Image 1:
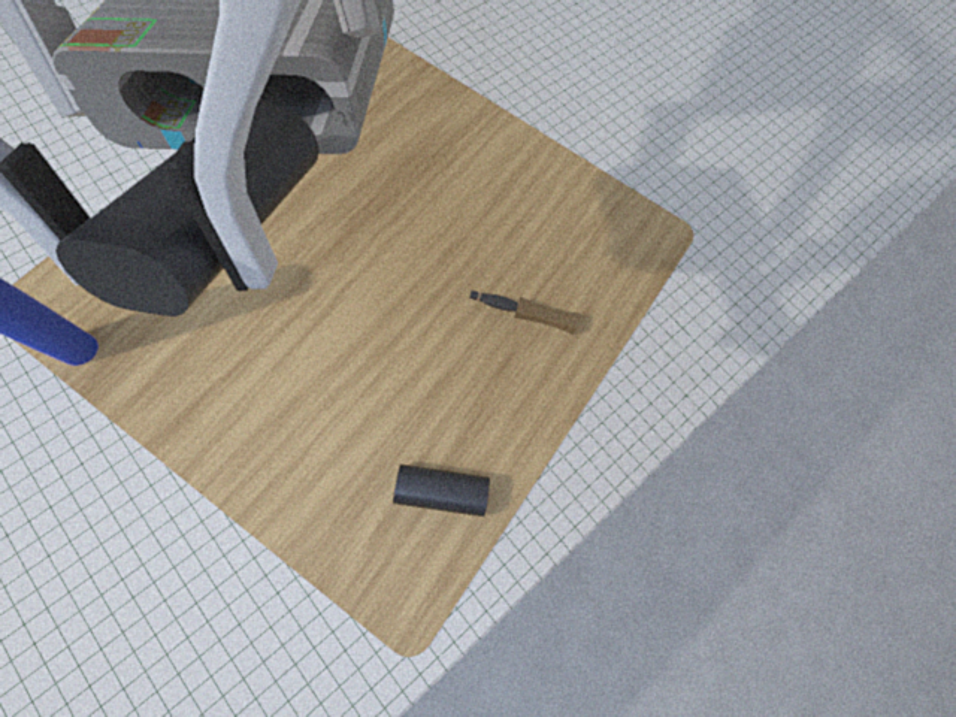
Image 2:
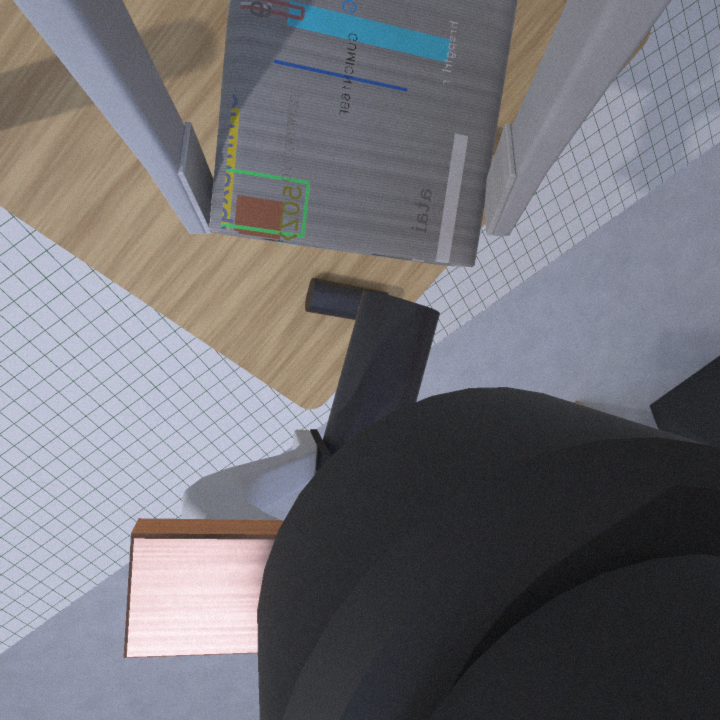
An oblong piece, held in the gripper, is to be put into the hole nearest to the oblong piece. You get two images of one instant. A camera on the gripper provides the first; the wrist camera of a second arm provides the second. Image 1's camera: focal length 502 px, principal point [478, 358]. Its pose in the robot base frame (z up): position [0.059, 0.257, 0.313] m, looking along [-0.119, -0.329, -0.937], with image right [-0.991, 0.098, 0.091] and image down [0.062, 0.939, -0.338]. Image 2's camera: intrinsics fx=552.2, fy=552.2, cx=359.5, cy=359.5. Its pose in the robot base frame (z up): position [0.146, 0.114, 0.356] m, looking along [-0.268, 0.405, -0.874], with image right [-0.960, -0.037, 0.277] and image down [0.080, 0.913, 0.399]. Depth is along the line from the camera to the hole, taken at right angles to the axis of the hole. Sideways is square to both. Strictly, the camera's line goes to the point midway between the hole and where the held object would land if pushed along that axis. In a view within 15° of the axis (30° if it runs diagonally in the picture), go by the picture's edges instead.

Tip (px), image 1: [273, 138]

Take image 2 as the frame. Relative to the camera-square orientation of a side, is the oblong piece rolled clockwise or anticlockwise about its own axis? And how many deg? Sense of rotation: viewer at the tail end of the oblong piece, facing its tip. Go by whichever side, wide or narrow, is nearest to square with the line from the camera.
Clockwise, 15°
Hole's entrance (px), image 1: [288, 106]
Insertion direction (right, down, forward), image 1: [0.04, -0.84, 0.54]
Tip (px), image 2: [401, 302]

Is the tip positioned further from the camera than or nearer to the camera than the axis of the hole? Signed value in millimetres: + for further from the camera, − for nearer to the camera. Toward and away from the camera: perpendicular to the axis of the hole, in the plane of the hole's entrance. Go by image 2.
+0.5
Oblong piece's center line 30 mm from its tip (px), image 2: [374, 403]
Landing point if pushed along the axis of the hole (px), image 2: [407, 259]

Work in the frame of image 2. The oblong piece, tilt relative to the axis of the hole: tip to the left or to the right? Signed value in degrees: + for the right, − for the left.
+7

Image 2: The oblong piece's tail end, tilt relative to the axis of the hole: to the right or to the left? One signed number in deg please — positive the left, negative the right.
+7
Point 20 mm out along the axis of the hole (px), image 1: [266, 155]
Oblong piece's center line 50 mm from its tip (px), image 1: [137, 266]
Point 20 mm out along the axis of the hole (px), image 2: [401, 329]
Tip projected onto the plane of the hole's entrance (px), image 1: [286, 108]
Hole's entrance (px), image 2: [411, 259]

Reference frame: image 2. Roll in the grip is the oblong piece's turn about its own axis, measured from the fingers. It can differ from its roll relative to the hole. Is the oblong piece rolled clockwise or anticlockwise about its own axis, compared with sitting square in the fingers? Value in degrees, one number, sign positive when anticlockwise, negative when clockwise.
0

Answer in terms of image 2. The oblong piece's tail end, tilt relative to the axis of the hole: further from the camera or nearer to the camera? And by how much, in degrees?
Nearer, 11°

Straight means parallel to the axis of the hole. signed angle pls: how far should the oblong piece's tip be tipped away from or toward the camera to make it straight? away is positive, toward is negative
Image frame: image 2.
-11°
